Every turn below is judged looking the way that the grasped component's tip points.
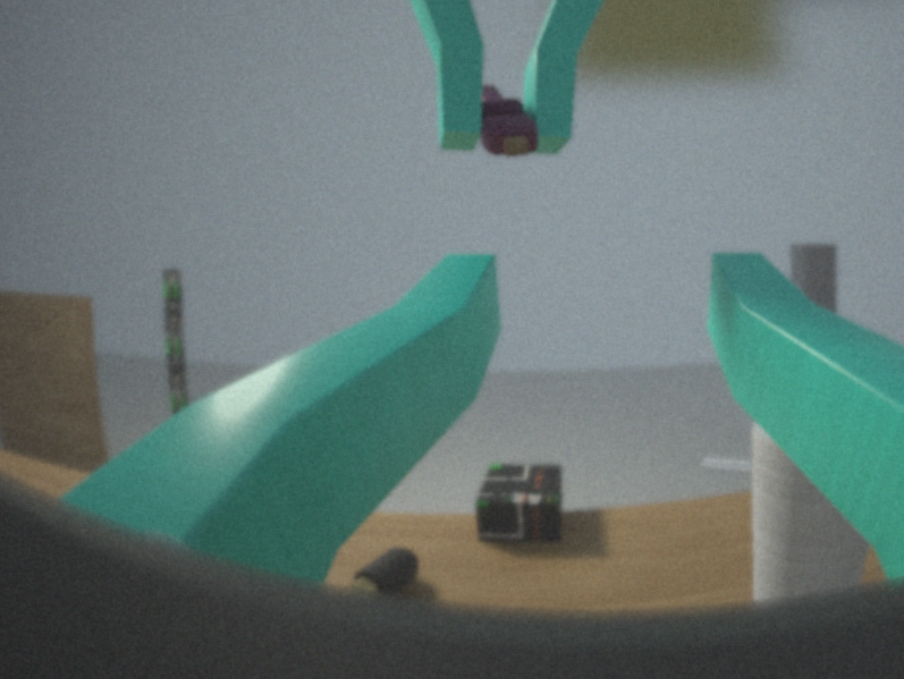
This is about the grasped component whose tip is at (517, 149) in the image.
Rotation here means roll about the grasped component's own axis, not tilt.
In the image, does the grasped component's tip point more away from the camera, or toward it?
Toward
